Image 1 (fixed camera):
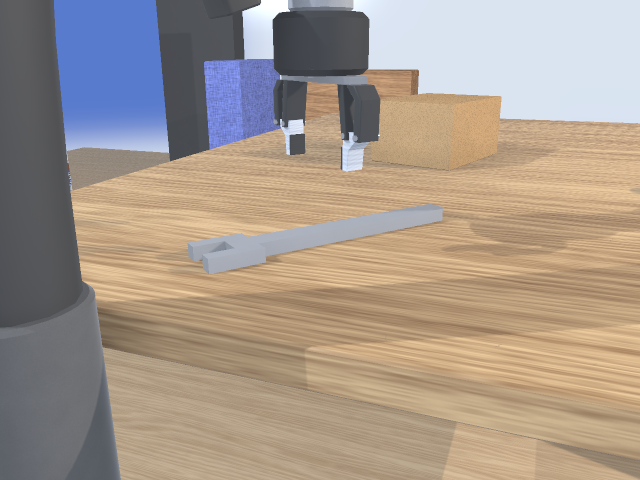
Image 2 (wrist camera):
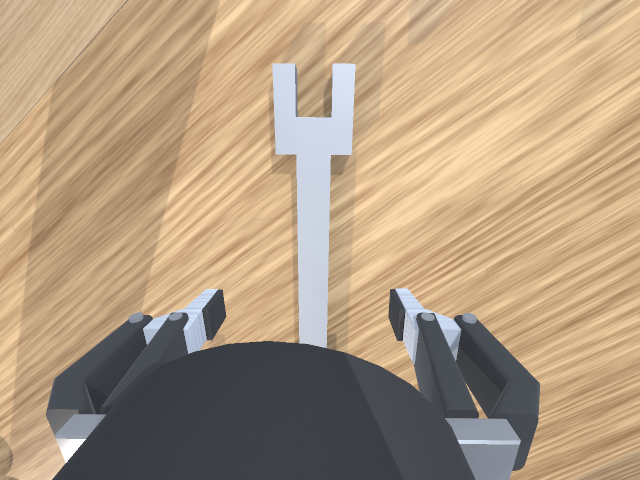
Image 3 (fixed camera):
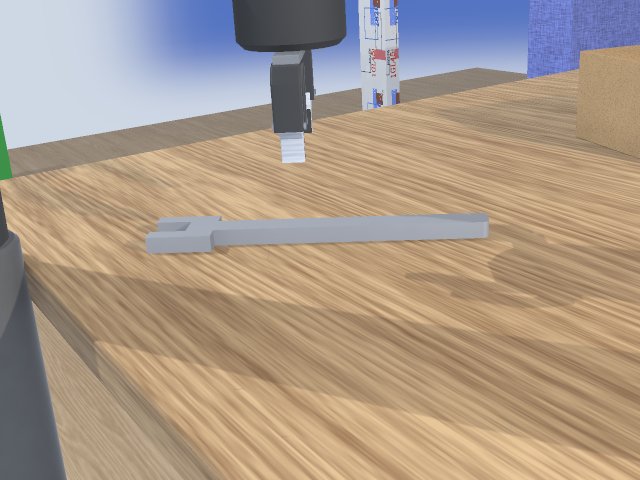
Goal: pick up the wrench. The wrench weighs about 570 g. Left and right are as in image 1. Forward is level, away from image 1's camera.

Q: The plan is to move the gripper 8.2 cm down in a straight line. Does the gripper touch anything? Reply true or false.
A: true
